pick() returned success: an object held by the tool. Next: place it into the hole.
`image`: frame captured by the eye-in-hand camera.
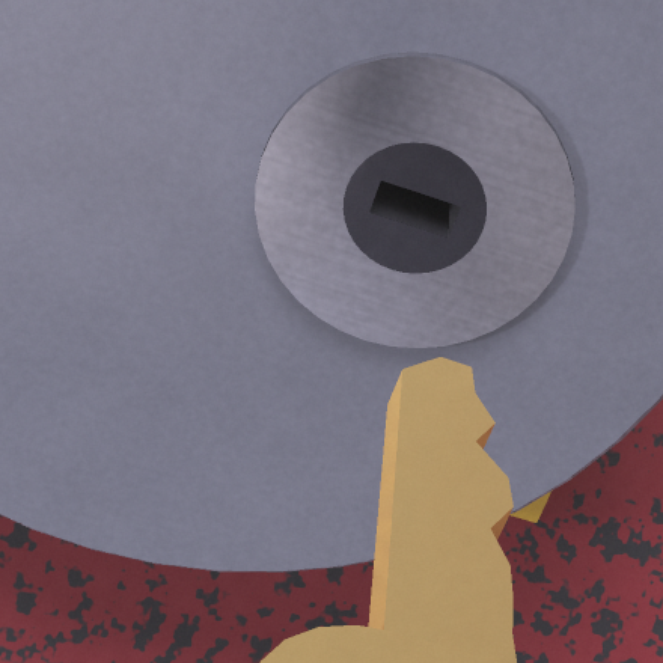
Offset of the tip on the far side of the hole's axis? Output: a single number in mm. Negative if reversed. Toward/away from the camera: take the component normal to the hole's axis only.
-7
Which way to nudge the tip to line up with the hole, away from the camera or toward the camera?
Away
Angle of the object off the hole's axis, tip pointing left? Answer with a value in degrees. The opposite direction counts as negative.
0
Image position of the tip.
[448, 379]
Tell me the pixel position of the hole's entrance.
[415, 209]
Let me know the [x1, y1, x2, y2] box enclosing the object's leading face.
[425, 356, 471, 401]
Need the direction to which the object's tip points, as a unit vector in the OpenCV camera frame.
[0.00, -0.45, 0.89]
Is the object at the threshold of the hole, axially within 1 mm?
No
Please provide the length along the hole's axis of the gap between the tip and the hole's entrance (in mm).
42 mm
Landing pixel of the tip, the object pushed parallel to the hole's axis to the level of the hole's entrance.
[452, 134]
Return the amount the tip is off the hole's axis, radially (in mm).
8 mm
